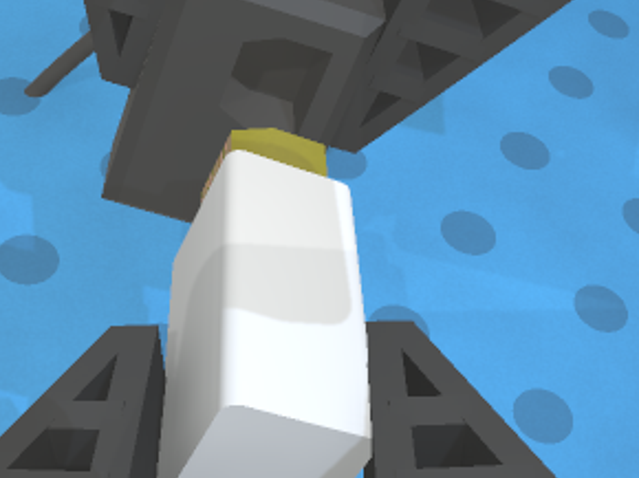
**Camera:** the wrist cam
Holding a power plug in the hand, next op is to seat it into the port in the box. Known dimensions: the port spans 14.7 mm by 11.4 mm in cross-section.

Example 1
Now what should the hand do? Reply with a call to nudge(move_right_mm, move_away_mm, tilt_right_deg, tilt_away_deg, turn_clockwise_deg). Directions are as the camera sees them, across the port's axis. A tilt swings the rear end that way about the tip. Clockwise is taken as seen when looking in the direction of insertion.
nudge(1.5, -4.5, -1, -1, -4)
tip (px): (258, 174)
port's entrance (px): (272, 87)
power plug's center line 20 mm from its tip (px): (260, 285)
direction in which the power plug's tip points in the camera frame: [0.03, -0.57, 0.82]
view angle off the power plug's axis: 37 degrees
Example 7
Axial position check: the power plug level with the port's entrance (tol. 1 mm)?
no
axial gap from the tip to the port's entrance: 13.2 mm
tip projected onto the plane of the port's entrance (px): (260, 115)
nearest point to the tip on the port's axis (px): (271, 144)
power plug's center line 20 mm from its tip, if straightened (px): (255, 282)
